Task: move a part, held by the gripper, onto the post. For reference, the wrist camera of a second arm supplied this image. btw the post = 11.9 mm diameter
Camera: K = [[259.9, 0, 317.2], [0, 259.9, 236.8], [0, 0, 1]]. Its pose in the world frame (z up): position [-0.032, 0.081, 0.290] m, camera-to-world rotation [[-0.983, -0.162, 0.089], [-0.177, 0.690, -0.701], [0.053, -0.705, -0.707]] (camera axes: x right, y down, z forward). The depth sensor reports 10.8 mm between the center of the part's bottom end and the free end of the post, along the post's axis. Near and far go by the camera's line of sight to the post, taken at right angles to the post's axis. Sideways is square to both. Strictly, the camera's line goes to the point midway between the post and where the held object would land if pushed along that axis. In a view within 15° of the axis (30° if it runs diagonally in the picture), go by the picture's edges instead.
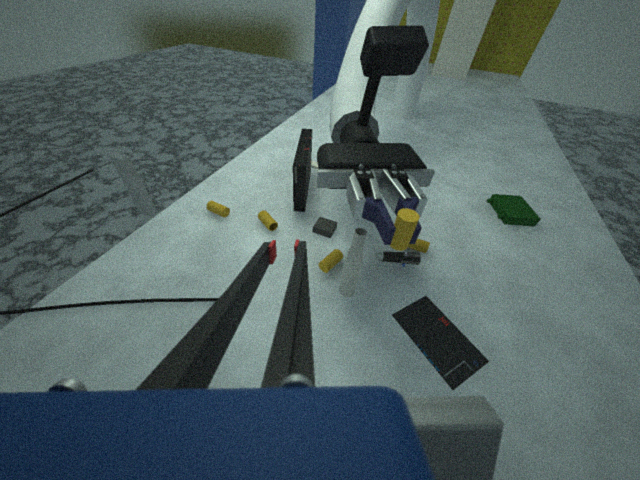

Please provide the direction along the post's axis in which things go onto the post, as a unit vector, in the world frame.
[0.00, 0.00, -1.00]
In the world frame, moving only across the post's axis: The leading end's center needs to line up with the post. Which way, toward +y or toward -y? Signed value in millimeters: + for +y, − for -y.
-20
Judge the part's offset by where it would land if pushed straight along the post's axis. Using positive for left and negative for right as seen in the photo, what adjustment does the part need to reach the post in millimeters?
+34 mm
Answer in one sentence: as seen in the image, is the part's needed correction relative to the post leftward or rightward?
Its needed correction is leftward.
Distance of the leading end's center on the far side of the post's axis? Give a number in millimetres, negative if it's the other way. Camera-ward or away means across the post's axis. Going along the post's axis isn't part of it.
-14
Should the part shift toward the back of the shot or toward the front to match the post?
Toward the back
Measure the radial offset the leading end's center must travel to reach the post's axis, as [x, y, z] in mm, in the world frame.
[30.7, -19.7, 0.0]
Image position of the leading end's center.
(397, 243)
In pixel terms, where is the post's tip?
(360, 231)
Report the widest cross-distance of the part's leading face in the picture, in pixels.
20
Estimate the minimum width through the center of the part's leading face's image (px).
13
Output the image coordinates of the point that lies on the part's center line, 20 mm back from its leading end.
(404, 226)
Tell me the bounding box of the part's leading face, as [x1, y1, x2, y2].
[388, 237, 407, 251]
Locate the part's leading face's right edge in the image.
(407, 246)
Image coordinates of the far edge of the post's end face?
(362, 227)
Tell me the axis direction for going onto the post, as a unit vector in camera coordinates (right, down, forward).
[-0.05, 0.71, 0.71]
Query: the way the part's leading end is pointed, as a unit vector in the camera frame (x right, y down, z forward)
[-0.05, 0.72, 0.70]
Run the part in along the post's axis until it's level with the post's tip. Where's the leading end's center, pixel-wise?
(394, 252)
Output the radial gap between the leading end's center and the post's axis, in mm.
36
